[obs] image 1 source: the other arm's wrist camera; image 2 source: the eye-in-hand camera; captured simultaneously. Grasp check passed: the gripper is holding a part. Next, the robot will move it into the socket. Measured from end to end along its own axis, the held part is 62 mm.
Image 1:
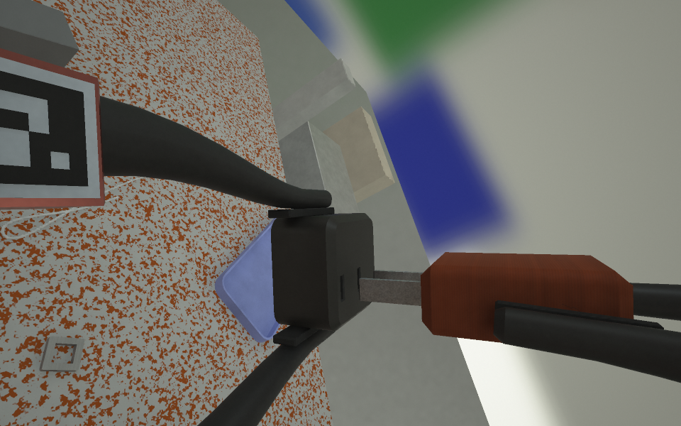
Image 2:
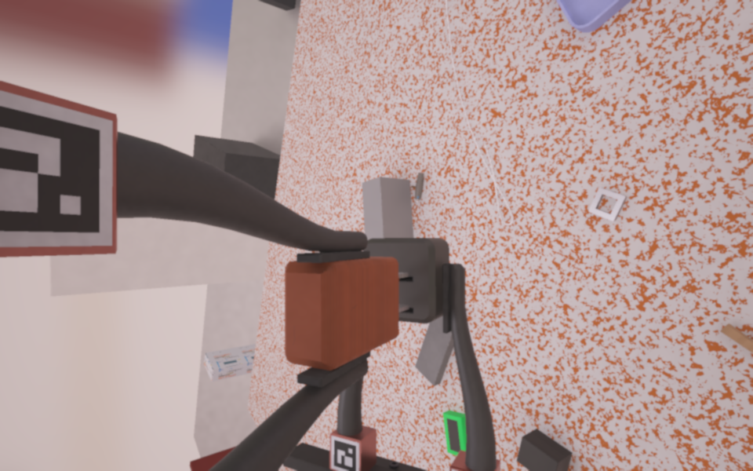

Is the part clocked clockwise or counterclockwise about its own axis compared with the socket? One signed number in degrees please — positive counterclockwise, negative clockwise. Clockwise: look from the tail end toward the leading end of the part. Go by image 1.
0

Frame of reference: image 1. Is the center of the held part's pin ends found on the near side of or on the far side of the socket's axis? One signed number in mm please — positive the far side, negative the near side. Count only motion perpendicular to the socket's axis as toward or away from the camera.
+2

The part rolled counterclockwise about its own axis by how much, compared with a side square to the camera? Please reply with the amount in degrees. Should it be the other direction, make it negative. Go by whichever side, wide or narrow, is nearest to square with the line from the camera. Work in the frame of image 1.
+13

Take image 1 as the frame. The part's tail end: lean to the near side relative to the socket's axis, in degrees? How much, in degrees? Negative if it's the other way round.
0
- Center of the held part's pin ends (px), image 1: (367, 284)
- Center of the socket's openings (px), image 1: (351, 283)
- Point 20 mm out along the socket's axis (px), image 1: (417, 287)
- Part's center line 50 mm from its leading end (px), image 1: (558, 296)
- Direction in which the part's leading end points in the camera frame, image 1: [-0.91, 0.02, 0.42]
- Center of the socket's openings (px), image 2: (405, 294)
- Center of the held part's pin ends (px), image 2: (401, 290)
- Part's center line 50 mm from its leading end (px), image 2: (329, 309)
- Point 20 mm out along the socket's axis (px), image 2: (382, 301)
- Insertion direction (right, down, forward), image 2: [0.48, 0.01, 0.88]
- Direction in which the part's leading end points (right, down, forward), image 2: [0.48, 0.01, 0.88]
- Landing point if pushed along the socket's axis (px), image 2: (406, 289)
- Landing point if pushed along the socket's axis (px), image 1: (354, 283)

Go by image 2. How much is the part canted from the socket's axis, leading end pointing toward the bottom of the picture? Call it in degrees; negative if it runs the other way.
0
